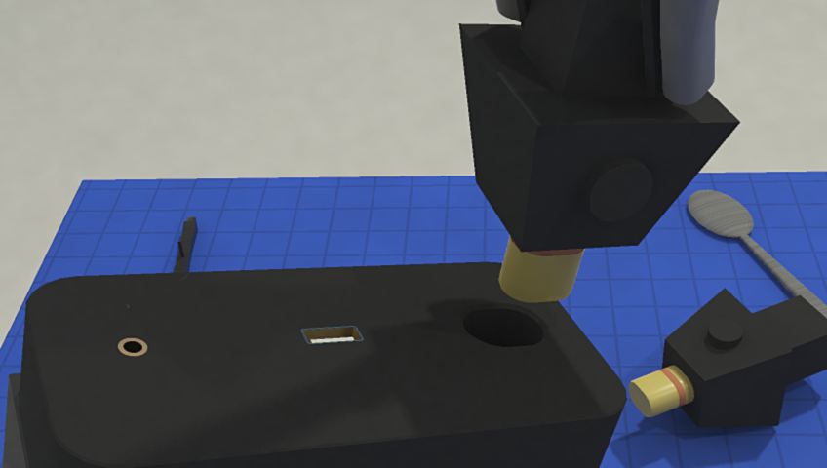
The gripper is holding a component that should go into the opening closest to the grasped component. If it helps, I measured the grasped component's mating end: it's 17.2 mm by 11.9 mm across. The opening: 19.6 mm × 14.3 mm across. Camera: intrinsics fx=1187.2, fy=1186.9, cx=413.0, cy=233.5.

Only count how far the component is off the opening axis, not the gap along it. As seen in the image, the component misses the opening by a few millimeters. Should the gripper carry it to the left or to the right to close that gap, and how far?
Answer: To the left, 3.8 mm
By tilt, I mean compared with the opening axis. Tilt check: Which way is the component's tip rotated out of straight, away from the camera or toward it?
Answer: The tip is rotated 4° away from the camera.
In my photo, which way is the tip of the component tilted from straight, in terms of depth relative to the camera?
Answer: Away from the camera
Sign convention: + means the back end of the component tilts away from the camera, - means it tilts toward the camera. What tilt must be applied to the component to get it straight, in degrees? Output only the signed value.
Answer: +4
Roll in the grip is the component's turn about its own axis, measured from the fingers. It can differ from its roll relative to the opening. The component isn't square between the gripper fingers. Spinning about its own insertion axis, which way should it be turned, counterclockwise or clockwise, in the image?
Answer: counterclockwise
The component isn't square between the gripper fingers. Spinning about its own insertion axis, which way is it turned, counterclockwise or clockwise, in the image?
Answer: clockwise
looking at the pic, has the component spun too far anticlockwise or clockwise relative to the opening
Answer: clockwise
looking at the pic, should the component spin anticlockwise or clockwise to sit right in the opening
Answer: anticlockwise
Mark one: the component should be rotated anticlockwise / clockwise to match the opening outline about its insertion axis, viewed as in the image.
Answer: anticlockwise
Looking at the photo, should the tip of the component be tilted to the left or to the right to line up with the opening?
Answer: To the left.
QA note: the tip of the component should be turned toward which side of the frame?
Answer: Left
